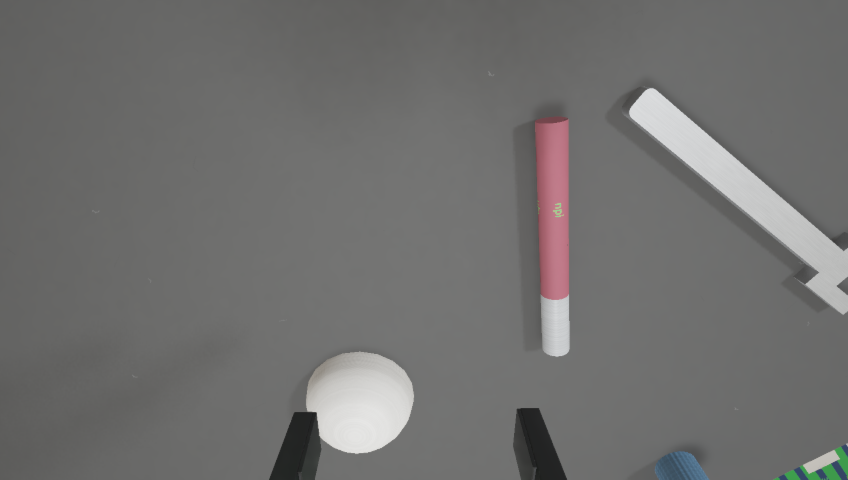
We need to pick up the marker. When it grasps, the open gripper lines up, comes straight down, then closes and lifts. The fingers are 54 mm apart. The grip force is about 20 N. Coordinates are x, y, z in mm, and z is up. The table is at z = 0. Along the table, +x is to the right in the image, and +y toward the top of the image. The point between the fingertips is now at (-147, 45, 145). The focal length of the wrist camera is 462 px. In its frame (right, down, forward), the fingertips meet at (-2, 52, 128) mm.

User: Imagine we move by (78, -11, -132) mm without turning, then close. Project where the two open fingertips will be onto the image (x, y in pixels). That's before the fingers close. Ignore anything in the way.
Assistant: (508, 254) and (606, 253)

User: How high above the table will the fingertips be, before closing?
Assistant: 13 mm

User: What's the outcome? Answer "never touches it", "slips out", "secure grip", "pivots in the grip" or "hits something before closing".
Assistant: slips out

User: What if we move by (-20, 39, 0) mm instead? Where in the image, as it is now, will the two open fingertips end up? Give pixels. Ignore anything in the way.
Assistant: (221, 310) and (446, 307)

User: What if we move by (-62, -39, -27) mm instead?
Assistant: (170, 454) and (320, 451)

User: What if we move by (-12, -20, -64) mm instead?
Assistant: (323, 347) and (452, 345)

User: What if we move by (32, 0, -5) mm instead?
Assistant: (433, 415) and (620, 412)

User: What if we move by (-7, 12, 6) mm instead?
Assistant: (281, 415) and (495, 411)

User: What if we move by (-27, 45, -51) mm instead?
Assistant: (253, 212) and (414, 210)

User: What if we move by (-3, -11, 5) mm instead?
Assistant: (309, 474) and (504, 470)

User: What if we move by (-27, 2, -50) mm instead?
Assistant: (269, 323) and (415, 321)
